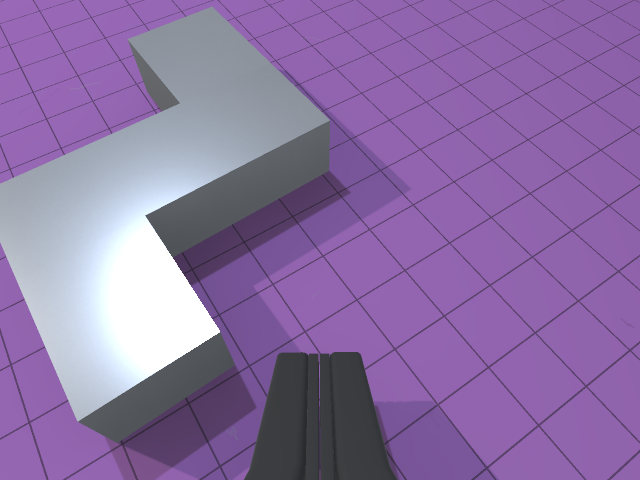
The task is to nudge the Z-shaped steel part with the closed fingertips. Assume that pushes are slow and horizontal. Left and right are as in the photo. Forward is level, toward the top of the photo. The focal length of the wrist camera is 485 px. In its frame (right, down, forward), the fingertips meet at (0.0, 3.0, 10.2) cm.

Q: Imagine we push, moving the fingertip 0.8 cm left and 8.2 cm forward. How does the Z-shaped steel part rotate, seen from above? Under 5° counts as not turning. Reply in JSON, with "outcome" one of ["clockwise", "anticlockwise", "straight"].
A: {"outcome": "anticlockwise"}

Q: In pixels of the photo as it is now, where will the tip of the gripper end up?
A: (294, 111)

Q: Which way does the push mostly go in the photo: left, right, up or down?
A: up

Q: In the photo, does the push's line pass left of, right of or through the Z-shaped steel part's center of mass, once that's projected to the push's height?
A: Right of it
